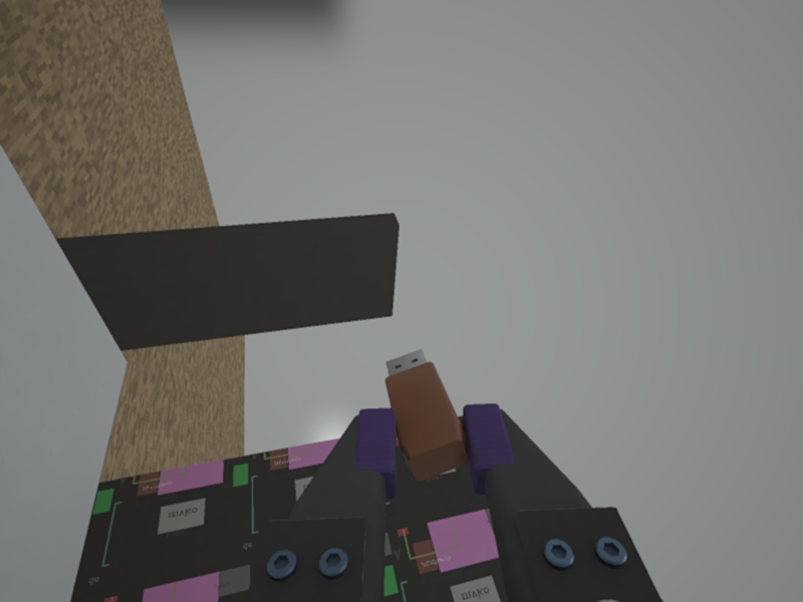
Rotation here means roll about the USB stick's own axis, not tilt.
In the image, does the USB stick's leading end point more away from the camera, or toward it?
Away
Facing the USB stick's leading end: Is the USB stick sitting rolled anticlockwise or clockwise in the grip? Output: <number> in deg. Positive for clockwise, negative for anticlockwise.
15
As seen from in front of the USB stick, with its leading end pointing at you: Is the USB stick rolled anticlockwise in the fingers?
No
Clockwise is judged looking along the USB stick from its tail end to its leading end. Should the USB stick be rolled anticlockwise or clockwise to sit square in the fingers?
Clockwise
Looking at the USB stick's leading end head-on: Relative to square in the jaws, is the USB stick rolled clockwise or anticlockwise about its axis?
Clockwise
